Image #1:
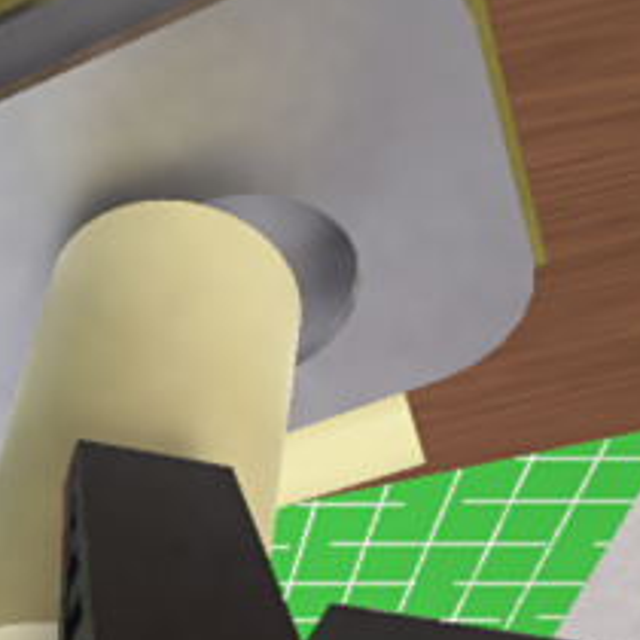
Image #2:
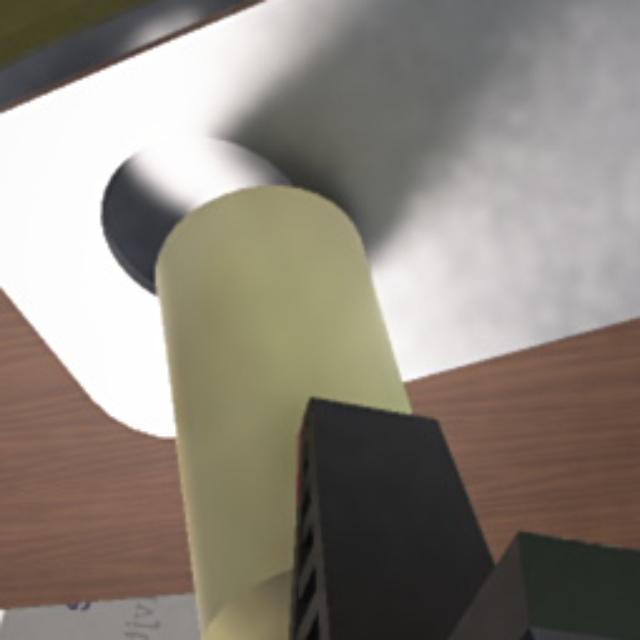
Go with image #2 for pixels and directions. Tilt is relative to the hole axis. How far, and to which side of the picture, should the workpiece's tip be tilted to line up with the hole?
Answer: 14° to the right
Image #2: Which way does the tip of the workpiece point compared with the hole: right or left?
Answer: Left
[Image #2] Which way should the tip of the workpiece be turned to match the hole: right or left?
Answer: Right
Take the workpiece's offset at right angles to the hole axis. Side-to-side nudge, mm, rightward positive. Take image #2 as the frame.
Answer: -8 mm
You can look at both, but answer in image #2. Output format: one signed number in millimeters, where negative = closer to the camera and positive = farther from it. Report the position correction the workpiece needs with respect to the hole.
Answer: -1
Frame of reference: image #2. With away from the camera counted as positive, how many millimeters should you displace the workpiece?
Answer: -1 mm
